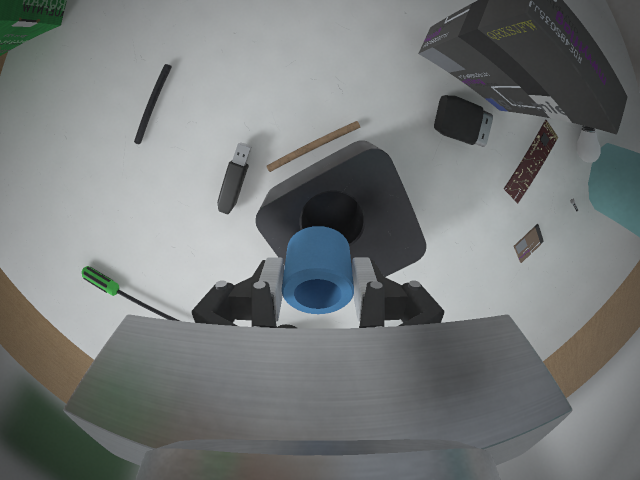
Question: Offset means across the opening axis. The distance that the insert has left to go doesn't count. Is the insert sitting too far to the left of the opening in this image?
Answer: Yes

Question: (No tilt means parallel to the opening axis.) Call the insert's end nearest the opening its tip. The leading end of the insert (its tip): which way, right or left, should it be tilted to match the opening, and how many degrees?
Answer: Left, 3°

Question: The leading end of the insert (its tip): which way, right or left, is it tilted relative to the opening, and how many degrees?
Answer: Right, 3°

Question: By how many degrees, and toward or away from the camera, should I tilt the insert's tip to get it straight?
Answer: 12 degrees, away from the camera.

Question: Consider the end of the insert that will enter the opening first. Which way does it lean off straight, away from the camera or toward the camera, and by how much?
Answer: Toward the camera, 12°

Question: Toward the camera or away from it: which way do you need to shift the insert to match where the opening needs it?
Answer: Toward

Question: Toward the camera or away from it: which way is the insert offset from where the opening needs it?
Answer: Away

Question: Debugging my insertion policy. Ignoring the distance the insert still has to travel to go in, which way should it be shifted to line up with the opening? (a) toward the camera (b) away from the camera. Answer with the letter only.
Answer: a
